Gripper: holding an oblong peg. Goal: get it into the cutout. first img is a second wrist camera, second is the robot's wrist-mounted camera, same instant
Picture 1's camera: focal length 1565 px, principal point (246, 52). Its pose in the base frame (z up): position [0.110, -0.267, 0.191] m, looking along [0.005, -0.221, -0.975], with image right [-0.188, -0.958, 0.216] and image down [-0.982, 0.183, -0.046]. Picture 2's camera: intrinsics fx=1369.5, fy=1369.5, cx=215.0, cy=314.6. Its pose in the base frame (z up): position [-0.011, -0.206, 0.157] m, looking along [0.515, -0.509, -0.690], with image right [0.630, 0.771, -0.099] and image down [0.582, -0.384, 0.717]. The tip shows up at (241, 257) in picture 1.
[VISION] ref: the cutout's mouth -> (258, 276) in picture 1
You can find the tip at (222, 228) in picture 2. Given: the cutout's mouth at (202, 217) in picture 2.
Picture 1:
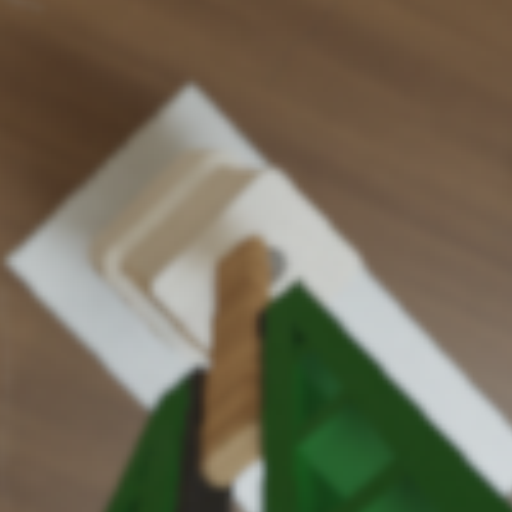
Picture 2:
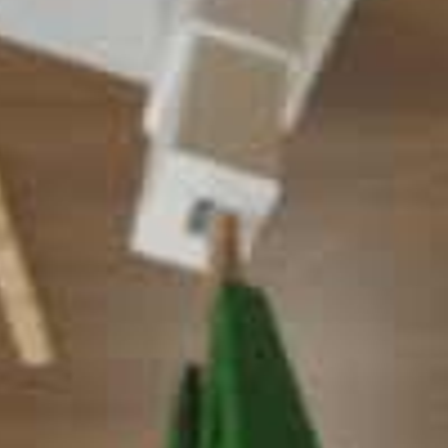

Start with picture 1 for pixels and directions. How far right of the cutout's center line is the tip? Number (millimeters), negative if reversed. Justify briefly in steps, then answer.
Tip at (241, 257), cutout at (258, 276)
Gap along the axis ≈ 1.1 mm
Pushed straight in, it lands at (239, 257)
Its miss has a component of 18.5 px left
Scale that way ≈ 8.12 px/mm
Offset = 18.5 / 8.12 = 2.3 mm
Answer: -2.3
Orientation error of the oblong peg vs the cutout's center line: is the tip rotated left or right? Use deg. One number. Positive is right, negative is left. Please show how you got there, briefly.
Tip at (241, 257)
50 mm back along its center line: (240, 416)
If it were straight, that would be at (362, 304)
The difference has a component of 116.7 px left
At about 11.01 px/mm, that's 116.7 / 11.01 = 10.6 mm
Its rear end leans asin(10.6 / 50) = 12° that way, so its tip points right
Answer: +12
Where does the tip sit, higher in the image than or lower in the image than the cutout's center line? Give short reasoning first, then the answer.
Tip at (241, 257), cutout at (258, 276)
Gap along the axis ≈ 1.1 mm
Pushed straight in, it lands at (239, 257)
Its miss has a component of 19.4 px up in the image
Scale that way ≈ 8.36 px/mm
Offset = 19.4 / 8.36 = 2.3 mm
Answer: Higher
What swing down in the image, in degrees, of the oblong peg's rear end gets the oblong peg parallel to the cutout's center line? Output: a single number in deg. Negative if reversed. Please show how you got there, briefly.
Tip at (241, 257)
50 mm back along its center line: (240, 416)
If it were straight, that would be at (362, 304)
The difference has a component of 111.9 px down in the image
At about 11.45 px/mm, that's 111.9 / 11.45 = 9.8 mm
Its rear end leans asin(9.8 / 50) = 11° that way, so its tip points up in the image
Answer: -11
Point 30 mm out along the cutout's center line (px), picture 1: (324, 303)
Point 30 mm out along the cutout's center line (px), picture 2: (179, 367)
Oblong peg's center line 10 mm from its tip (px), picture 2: (223, 260)
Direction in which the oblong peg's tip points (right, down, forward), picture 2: [0.00, -0.50, 0.86]
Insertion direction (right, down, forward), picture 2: [0.10, -0.72, 0.69]
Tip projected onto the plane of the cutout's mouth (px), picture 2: (223, 224)
